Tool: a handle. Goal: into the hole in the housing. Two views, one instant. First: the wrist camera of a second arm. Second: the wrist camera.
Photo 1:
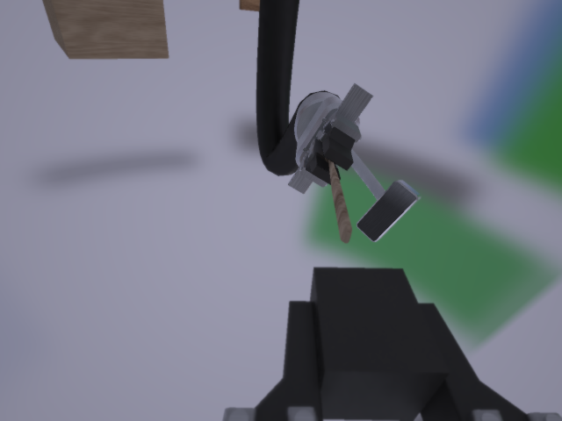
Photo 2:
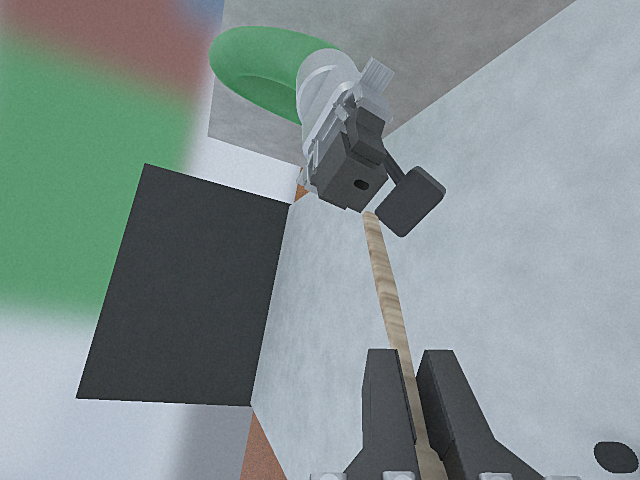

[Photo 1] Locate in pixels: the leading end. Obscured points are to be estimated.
[347, 238]
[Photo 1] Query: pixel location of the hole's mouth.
[361, 289]
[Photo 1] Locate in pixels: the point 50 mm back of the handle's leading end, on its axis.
[337, 193]
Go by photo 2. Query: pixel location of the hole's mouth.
[361, 184]
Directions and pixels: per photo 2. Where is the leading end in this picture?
[369, 213]
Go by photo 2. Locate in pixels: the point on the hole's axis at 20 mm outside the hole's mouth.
[366, 203]
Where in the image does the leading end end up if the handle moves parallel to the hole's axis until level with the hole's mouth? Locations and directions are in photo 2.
[361, 184]
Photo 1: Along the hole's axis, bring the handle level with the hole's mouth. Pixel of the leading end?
[361, 290]
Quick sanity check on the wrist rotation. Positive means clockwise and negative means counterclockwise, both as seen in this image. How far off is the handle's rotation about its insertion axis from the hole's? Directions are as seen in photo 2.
-8°
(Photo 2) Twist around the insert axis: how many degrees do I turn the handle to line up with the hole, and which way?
8°, clockwise
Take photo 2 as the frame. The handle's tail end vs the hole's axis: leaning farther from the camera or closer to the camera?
Closer
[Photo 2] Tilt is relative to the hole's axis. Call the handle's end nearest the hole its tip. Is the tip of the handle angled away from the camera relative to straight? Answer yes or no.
yes
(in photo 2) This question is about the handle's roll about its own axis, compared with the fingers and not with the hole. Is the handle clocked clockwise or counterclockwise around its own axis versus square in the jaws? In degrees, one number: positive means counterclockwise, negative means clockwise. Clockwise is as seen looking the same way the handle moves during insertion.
-21
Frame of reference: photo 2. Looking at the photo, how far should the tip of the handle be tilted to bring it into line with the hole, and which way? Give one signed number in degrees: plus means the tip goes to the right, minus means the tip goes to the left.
-2°
